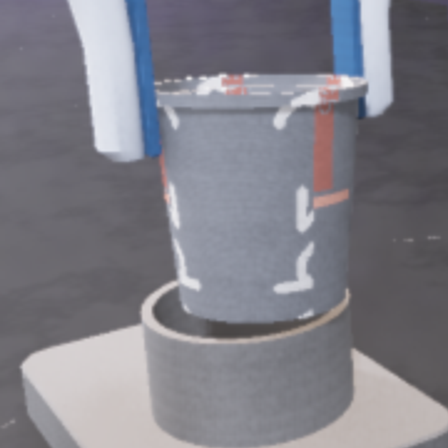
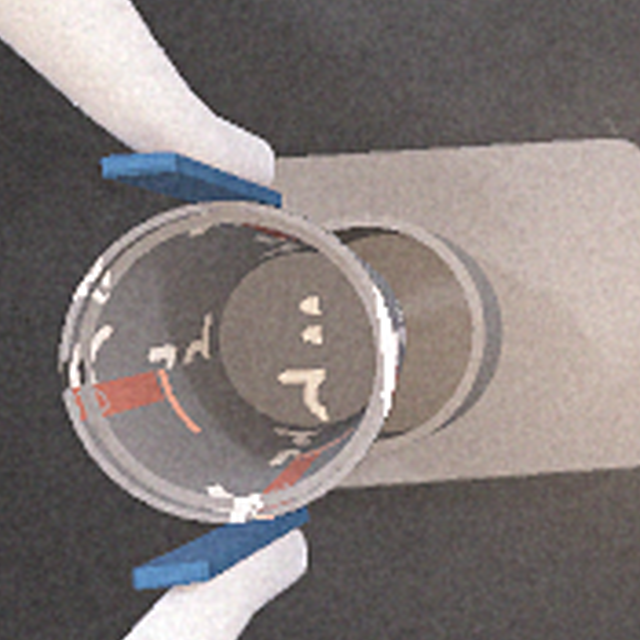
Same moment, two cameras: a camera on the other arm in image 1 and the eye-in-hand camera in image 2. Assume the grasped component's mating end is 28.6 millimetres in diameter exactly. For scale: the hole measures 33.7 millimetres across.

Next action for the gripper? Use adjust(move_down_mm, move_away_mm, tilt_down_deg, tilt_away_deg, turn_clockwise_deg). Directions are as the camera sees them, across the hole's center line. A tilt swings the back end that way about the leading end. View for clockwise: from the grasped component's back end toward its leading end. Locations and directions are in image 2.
adjust(-0.4, -7.3, -4, 4, 0)
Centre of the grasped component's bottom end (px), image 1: x=264, y=297
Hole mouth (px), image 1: x=246, y=300
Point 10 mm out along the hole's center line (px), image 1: x=242, y=248
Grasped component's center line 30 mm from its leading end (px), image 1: x=257, y=127
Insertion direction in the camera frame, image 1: [0.04, 0.96, 0.27]
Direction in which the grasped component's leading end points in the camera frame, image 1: [0.02, 0.98, 0.17]
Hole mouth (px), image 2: x=364, y=333
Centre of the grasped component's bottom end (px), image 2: x=311, y=338
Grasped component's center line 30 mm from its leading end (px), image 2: x=249, y=356
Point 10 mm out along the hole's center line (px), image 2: x=345, y=334
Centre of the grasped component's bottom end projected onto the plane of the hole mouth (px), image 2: x=317, y=338
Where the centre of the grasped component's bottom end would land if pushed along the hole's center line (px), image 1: x=265, y=312
